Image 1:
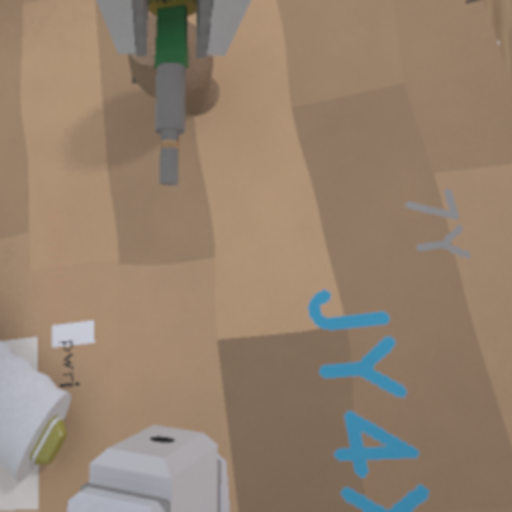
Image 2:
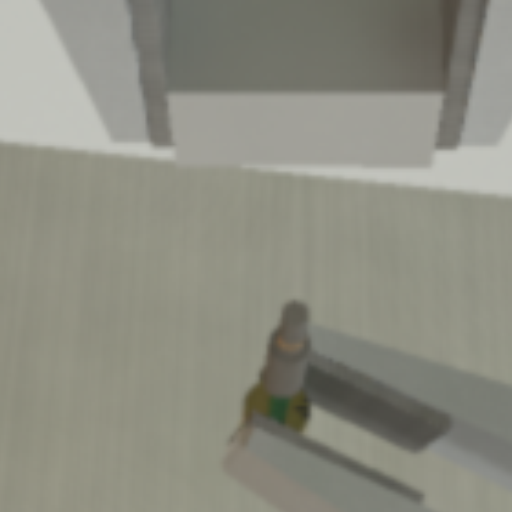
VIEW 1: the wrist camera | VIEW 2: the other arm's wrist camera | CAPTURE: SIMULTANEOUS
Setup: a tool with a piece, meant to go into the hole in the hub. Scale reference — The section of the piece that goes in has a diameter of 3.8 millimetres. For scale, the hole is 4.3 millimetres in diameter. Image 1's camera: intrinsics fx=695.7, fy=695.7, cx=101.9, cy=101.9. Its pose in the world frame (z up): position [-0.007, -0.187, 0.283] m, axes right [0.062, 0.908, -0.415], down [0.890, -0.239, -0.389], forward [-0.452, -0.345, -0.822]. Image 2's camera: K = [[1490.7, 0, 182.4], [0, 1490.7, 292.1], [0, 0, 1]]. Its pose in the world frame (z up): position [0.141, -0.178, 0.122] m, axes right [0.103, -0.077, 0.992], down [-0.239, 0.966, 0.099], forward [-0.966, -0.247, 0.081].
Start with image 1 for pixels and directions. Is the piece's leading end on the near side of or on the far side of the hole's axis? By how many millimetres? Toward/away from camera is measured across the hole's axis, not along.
0 mm
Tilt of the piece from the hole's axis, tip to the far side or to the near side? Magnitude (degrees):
5 deg to the near side
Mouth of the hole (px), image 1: (162, 439)
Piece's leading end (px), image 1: (168, 183)
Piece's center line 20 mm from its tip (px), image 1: (170, 91)
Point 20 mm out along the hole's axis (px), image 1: (165, 328)
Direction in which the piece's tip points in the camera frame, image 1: [-0.05, 0.95, -0.30]
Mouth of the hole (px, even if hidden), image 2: (296, 121)
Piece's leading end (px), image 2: (295, 312)
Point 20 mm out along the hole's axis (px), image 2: (295, 211)
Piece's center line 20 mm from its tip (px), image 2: (285, 366)
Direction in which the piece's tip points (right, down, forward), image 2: [0.01, -0.41, -0.91]
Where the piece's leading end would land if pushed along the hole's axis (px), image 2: (297, 121)
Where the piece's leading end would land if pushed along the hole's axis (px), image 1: (162, 439)
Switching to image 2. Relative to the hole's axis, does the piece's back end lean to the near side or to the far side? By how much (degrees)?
2 deg to the far side
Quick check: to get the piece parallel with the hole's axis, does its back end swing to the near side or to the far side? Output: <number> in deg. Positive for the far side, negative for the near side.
-2
